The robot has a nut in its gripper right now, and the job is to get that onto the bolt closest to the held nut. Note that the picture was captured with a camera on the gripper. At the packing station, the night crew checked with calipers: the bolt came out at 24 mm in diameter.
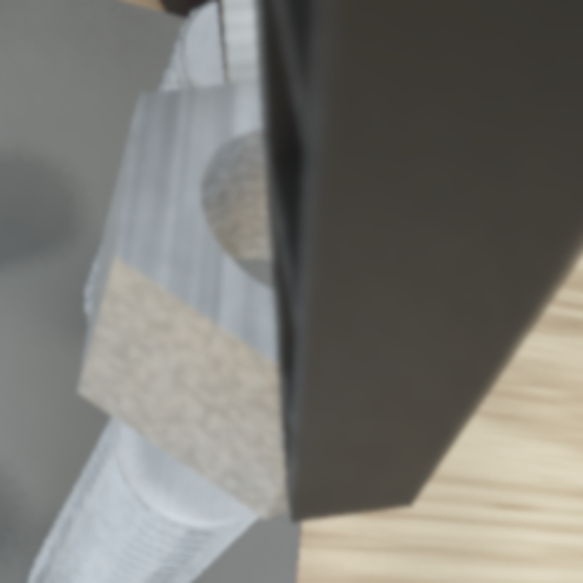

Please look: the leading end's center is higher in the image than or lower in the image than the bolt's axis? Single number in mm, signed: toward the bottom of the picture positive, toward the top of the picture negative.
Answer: -1.0

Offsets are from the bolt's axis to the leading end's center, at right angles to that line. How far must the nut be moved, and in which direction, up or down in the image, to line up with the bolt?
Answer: 1.0 mm down

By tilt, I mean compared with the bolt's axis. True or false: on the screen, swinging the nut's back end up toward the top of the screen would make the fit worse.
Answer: True

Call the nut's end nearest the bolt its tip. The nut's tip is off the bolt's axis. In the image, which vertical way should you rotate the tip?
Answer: Up

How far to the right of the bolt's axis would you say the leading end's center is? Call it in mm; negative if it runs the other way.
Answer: -0.1

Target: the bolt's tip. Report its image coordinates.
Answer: [206, 438]

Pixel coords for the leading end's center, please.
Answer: [270, 344]

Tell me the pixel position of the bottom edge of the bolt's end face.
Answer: [200, 520]

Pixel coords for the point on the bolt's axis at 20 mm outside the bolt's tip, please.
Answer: [248, 382]

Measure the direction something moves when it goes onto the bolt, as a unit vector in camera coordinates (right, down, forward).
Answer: [-0.37, 0.40, 0.84]

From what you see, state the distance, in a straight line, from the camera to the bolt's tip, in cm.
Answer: 16.1 cm

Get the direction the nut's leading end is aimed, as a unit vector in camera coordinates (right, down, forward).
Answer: [-0.35, 0.63, 0.70]

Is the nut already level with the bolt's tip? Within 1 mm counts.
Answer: no

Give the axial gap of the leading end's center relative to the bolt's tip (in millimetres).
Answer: 29.2

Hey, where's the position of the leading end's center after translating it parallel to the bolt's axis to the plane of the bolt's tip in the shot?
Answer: [206, 430]

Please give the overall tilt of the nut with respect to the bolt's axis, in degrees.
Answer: 16
